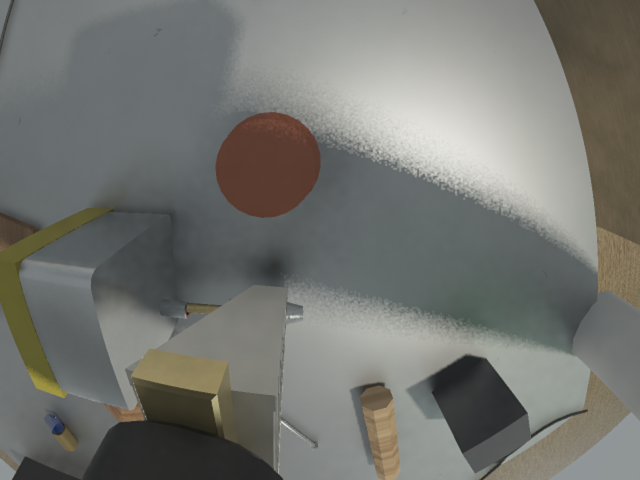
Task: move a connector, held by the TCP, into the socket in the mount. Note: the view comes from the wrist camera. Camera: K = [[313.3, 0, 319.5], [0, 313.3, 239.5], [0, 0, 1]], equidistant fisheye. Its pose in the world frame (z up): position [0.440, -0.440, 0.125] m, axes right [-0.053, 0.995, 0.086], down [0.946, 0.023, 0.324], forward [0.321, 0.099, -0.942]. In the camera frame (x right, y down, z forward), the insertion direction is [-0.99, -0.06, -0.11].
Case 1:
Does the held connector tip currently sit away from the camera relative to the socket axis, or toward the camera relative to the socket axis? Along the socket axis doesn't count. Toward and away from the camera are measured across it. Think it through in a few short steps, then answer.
Tip at [186, 307], socket at [187, 310]
Gap along the axis ≈ 0.2 mm
Pushed straight in, it lands at [186, 307]
Its miss has a component of 1.6 px toward the camera
Scale that way ≈ 0.71 px/mm
Offset = 1.6 / 0.71 = 2.3 mm
=> toward

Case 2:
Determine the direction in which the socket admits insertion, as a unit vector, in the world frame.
[-0.04, -1.00, 0.00]

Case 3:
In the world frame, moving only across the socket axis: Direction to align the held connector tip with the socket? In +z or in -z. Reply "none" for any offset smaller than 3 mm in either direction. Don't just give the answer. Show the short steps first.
Move down in the image ≈ 1.0 mm, along [0.84, -0.03, 0.54]
Move away from the camera ≈ 2.2 mm, along [0.54, -0.02, -0.84]
z: 1.0 × 0.54 + 2.2 × -0.84 = -1.3 mm
=> none

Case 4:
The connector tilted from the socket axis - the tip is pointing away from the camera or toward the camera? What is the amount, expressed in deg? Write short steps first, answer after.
If it were straight, the connector would be seen about 73° from end-on
It's seen about 72° from end-on
Its tail end leans 73 - 72 = 1° toward the camera, so its tip points away from the camera
=> away, 1°

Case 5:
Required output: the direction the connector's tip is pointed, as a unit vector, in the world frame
[-0.02, -1.00, 0.00]

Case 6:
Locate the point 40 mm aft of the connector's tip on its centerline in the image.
[285, 313]

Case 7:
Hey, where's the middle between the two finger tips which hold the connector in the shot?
[270, 306]

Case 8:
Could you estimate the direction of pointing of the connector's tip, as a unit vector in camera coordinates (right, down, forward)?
[-0.99, -0.04, -0.10]

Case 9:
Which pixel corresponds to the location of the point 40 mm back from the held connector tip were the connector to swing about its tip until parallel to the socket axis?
[285, 315]
